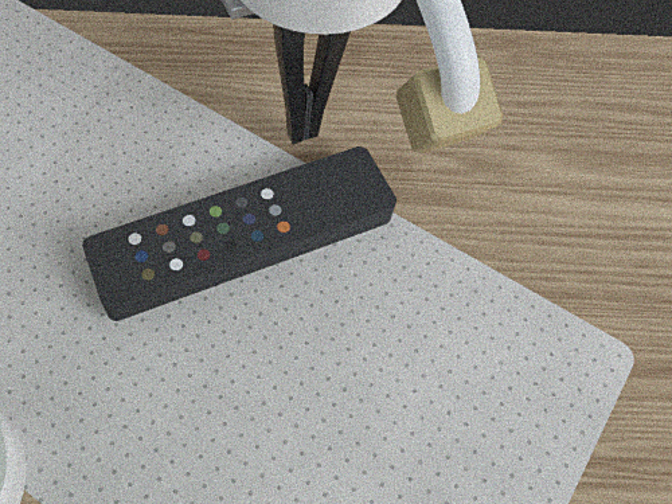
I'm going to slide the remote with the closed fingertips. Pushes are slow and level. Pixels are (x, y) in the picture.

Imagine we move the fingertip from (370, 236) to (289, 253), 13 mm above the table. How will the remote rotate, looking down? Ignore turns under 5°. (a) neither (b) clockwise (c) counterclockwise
a
